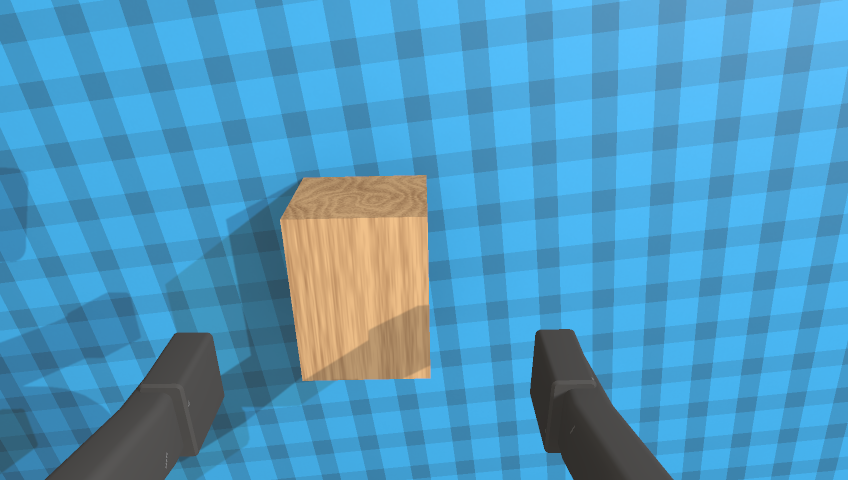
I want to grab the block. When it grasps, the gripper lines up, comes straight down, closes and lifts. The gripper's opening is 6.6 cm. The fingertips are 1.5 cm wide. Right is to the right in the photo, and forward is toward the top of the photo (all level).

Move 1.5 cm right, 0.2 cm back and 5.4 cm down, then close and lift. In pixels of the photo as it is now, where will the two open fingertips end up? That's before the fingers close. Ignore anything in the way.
(330, 258) and (551, 256)

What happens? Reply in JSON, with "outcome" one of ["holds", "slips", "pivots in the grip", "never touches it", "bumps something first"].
{"outcome": "bumps something first"}

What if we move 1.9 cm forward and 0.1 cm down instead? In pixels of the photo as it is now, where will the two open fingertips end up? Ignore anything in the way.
(207, 284) and (538, 281)

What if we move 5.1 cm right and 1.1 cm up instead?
(465, 400) and (805, 397)
